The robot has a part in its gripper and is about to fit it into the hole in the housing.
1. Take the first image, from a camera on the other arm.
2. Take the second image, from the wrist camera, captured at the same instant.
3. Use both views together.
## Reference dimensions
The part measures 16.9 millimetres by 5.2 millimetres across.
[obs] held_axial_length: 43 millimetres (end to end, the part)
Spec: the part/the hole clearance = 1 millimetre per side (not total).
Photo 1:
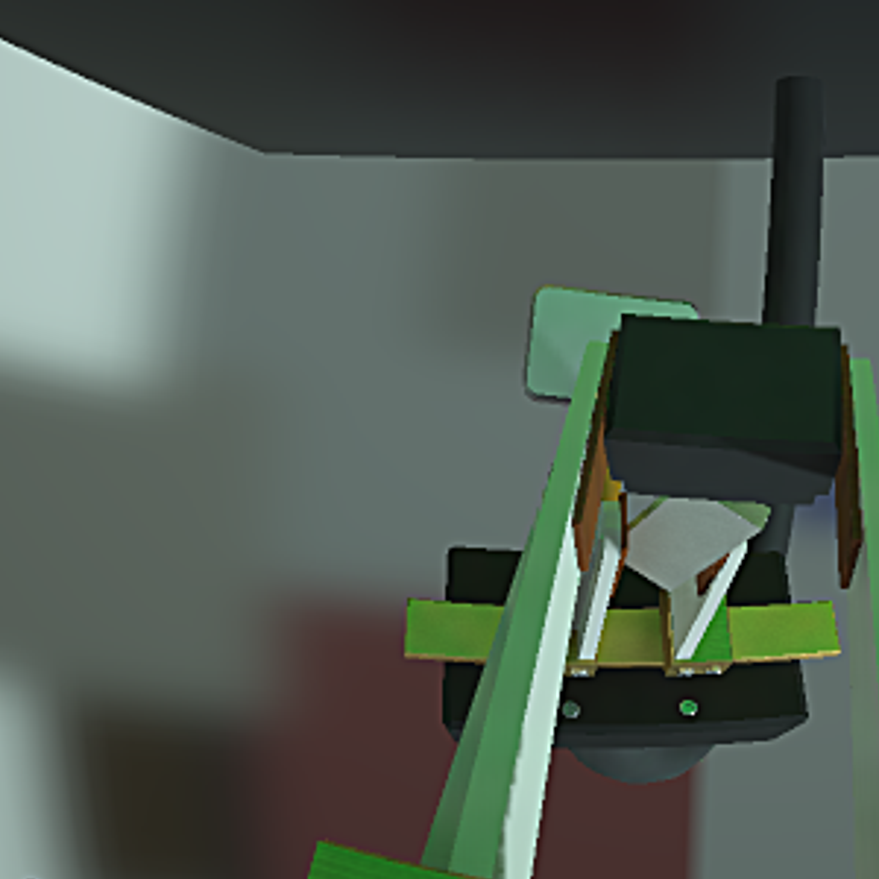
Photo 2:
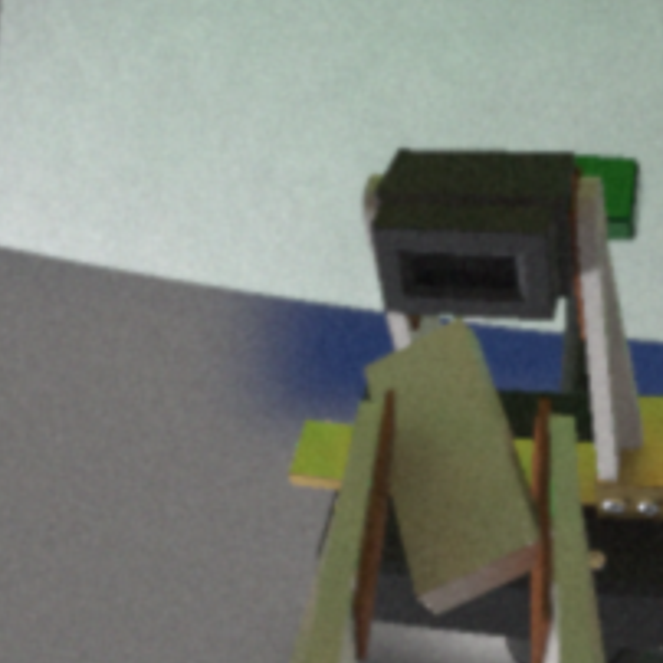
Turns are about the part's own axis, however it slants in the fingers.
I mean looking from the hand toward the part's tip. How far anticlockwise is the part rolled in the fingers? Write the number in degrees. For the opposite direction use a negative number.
+31

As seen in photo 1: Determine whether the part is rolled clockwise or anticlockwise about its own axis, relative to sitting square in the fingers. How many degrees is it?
31° clockwise

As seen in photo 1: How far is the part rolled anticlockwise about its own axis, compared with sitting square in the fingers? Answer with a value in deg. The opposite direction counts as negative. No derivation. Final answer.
-31

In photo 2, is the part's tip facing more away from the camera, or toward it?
Away

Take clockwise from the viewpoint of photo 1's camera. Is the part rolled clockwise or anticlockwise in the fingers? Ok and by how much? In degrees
31° clockwise
